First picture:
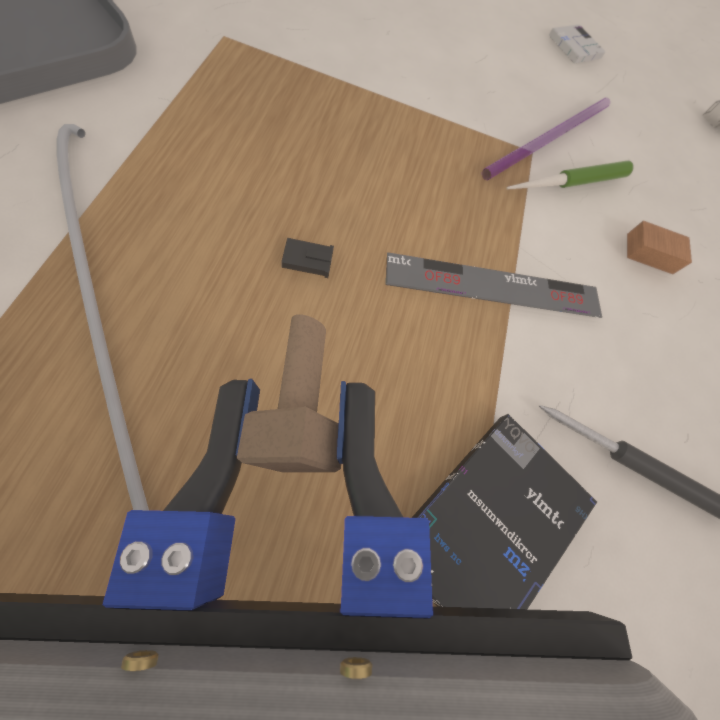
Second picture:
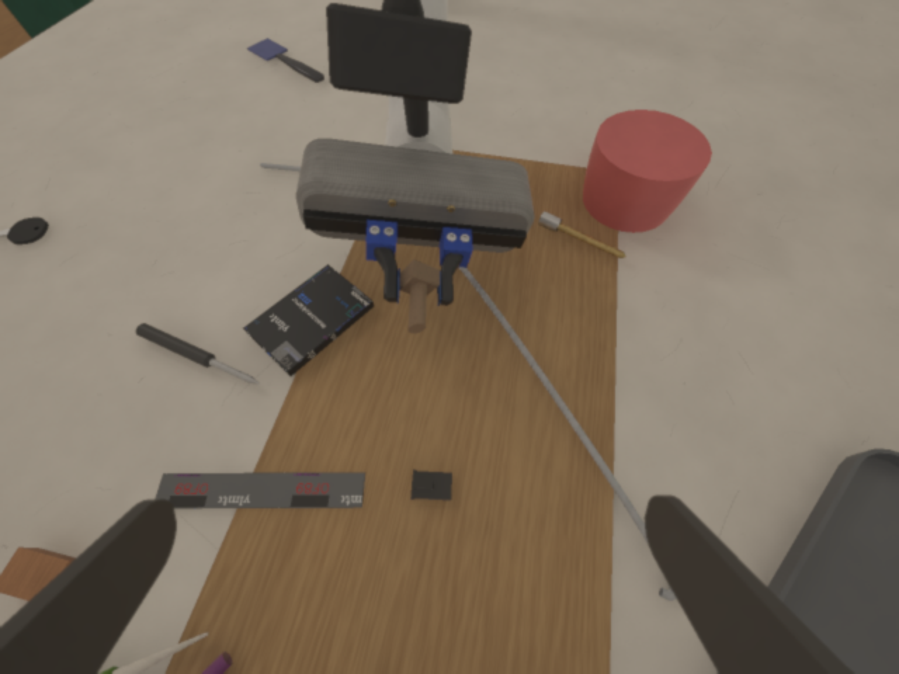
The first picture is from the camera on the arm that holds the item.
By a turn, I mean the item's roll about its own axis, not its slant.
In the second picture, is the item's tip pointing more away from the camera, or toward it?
toward
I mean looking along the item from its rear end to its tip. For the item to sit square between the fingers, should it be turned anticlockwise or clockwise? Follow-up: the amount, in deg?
clockwise, 25.3°
